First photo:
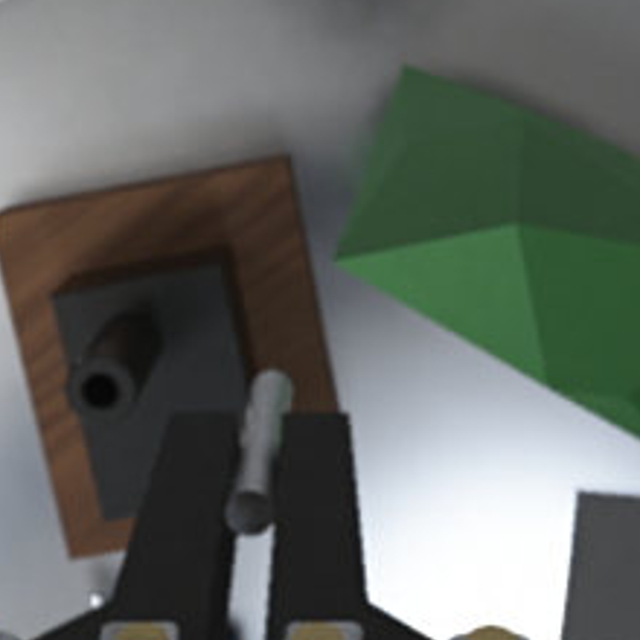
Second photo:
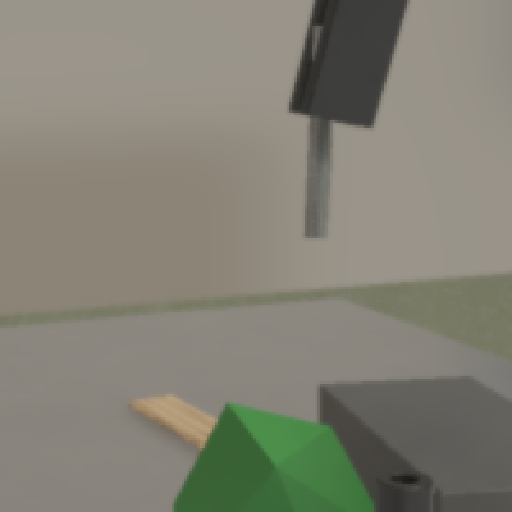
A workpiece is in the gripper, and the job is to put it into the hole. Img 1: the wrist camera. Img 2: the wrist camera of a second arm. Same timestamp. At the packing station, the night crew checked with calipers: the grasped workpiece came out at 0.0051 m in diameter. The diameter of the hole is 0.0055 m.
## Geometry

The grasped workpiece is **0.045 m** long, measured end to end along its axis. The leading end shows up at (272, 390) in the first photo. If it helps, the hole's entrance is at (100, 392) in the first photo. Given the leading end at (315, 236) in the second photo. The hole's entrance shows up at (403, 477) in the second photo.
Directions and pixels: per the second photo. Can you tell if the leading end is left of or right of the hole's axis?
left
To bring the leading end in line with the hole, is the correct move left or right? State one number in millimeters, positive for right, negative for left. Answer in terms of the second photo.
18.5
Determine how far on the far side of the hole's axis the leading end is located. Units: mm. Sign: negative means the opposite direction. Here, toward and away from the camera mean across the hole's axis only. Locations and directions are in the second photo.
25.0
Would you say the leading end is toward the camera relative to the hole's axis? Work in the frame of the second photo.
no
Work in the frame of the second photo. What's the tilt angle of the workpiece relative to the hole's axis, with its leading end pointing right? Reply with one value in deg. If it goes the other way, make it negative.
-2.2
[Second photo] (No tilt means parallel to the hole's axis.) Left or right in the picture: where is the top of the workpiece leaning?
Right
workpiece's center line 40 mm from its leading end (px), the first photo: (252, 498)
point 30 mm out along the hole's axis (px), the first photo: (67, 445)
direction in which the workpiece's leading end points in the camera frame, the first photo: [0.00, -0.27, 0.96]
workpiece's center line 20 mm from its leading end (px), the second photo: (320, 144)
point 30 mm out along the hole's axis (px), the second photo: (407, 330)
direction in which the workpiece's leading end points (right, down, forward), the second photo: [-0.01, 0.98, 0.18]
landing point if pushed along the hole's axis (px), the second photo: (313, 434)
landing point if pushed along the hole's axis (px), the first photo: (287, 319)
